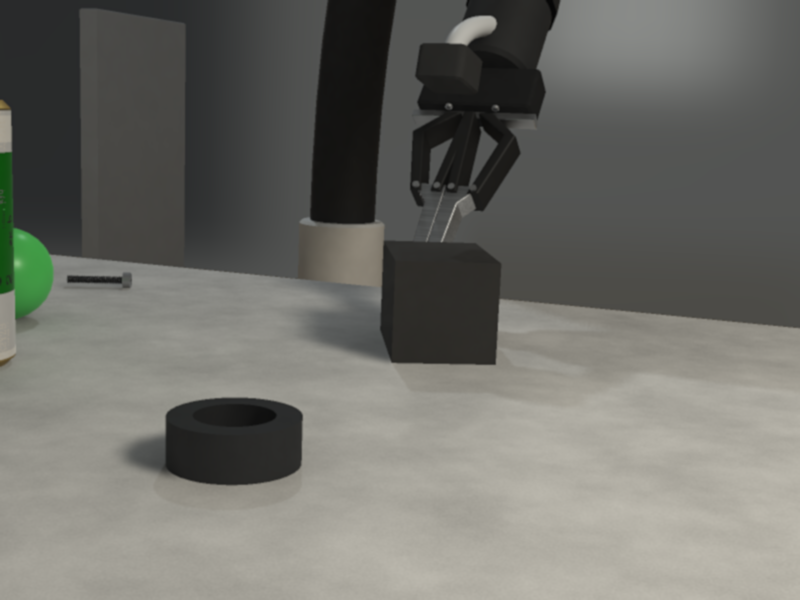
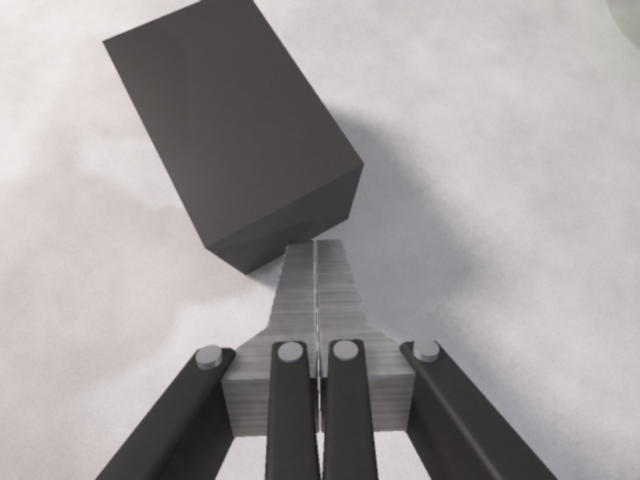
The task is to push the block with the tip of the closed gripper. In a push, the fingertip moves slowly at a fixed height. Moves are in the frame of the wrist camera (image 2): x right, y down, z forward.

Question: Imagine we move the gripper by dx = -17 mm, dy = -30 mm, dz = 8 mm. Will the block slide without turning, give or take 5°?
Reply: Yes.

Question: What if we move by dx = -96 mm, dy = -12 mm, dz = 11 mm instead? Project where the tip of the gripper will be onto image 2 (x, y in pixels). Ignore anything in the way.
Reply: [71, 229]

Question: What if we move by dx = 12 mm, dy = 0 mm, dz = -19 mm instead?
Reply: [356, 264]

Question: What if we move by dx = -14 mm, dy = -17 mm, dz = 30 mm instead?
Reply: [284, 218]

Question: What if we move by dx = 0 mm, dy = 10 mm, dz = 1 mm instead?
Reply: [315, 288]
